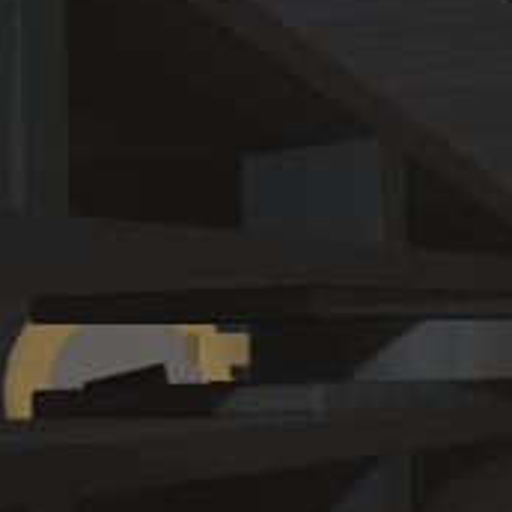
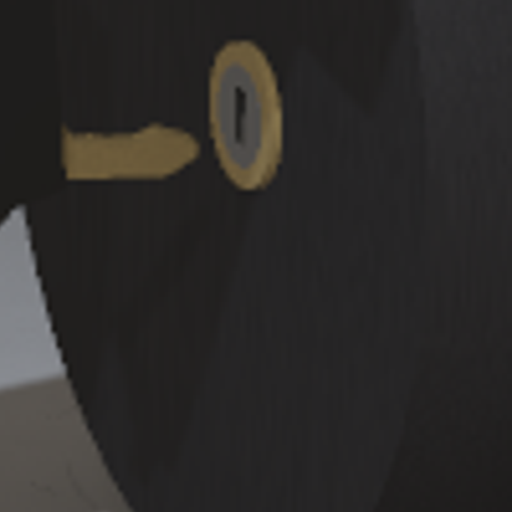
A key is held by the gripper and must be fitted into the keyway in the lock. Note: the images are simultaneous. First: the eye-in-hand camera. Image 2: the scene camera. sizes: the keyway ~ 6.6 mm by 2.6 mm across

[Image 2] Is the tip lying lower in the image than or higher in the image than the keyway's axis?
lower
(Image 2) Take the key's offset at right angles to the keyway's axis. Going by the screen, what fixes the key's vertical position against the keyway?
Bring it higher
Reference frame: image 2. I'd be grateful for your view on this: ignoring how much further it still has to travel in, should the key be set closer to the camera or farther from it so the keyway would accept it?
farther
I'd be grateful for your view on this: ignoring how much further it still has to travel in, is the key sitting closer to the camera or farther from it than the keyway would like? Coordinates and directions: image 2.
closer
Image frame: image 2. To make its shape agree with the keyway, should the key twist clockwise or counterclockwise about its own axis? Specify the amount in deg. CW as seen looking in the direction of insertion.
counterclockwise, 12°
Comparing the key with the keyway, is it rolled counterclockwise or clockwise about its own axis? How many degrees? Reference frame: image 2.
clockwise, 12°
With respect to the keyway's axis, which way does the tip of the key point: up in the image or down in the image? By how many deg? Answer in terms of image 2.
down, 3°
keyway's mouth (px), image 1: (128, 388)
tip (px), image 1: (197, 348)
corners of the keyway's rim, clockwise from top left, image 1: (82, 382), (164, 362), (171, 394), (90, 416)
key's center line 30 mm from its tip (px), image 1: (435, 347)
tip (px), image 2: (192, 146)
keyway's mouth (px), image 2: (240, 116)
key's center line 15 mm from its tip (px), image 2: (72, 151)
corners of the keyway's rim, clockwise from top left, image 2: (236, 85), (245, 91), (243, 146), (234, 140)
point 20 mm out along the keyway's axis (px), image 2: (81, 130)
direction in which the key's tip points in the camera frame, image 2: [0.86, -0.11, 0.50]
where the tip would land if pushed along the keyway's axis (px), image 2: (248, 140)
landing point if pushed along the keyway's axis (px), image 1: (148, 349)
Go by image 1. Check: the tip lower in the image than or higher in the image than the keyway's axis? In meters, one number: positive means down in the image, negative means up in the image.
-0.003
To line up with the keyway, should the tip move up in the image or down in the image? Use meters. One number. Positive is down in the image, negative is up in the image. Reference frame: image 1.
0.003
